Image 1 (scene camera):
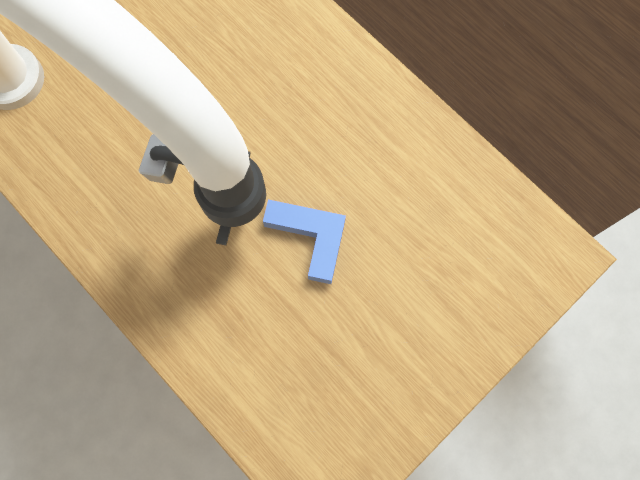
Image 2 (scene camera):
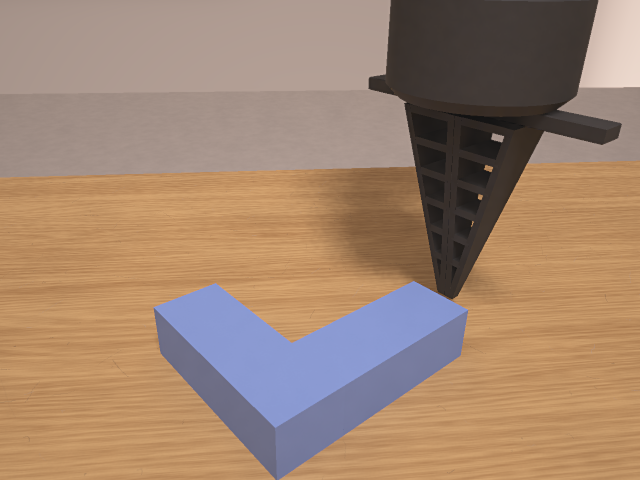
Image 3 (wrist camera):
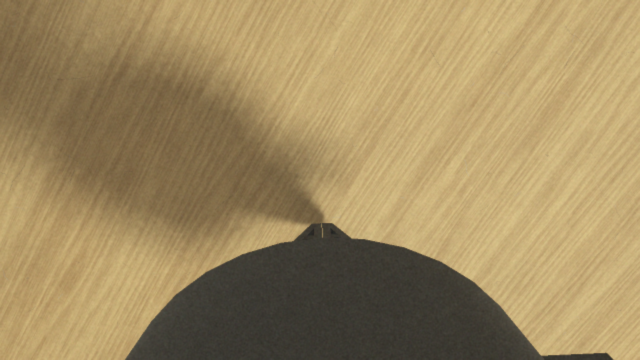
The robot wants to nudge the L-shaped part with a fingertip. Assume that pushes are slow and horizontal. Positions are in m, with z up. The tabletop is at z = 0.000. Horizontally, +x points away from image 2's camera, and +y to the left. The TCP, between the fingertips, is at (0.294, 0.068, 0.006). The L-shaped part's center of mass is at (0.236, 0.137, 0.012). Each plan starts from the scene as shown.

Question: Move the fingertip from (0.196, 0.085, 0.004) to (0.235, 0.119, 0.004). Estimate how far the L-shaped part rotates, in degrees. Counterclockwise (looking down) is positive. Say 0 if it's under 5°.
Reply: 10

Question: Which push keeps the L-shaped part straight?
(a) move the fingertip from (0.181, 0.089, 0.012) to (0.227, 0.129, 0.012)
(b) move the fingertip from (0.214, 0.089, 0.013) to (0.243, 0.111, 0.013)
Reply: (a)

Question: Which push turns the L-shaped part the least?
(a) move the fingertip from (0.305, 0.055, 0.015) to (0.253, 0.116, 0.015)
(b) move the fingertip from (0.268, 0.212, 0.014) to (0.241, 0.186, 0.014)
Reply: (a)

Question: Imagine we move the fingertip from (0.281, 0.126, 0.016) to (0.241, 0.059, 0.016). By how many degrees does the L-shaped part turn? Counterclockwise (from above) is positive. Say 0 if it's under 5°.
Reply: -31

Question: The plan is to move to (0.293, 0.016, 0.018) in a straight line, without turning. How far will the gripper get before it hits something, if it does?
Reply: All the way

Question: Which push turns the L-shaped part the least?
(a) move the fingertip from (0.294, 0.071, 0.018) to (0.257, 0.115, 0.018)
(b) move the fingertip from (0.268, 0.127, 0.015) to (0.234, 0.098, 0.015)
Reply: (a)

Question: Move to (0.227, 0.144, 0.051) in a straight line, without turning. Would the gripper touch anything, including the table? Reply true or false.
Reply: true

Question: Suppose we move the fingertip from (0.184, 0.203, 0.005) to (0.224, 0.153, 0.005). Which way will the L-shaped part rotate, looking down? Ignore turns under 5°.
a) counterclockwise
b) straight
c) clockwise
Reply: b

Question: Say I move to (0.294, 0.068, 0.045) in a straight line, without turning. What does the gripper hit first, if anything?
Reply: Nothing

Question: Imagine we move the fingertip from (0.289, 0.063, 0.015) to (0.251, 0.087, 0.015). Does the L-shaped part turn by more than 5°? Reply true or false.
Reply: true

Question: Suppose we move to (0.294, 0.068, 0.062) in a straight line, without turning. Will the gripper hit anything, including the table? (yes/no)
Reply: no

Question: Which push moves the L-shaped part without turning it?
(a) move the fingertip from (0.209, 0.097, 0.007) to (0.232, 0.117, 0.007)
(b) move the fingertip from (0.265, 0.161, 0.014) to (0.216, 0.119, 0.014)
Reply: (b)

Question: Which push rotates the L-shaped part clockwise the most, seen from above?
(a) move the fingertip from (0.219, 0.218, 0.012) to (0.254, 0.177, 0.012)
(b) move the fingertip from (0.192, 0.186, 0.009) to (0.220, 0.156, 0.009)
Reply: (a)
